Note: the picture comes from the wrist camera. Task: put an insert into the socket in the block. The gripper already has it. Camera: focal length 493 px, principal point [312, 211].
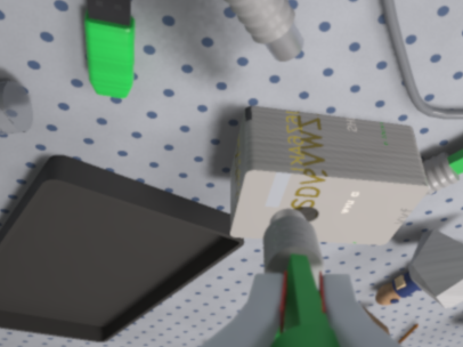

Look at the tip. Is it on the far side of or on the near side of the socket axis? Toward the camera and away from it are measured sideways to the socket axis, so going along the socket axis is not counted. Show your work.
Tip at [287, 225], socket at [303, 215]
Gap along the axis ≈ 31.2 mm
Pushed straight in, it lands at [281, 147]
Its miss has a component of 68.4 px to the near side
Scale that way ≈ 1.52 px/mm
Offset = 68.4 / 1.52 = 45.0 mm
So: Near side
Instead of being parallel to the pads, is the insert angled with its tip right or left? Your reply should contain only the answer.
Left
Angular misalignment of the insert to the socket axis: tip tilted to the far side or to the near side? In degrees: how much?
Far side, 34 degrees
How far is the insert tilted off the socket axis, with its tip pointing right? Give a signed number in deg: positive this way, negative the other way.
-3
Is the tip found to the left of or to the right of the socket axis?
Left
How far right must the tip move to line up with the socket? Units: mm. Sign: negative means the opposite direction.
5.8
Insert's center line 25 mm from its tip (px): [293, 264]
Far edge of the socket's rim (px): [303, 223]
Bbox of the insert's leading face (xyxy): [269, 208, 305, 240]
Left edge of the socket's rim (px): [287, 216]
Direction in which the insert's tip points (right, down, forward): [-0.11, -0.39, 0.91]
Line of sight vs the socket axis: 58 degrees
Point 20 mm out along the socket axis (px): [307, 257]
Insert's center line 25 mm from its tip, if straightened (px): [293, 300]
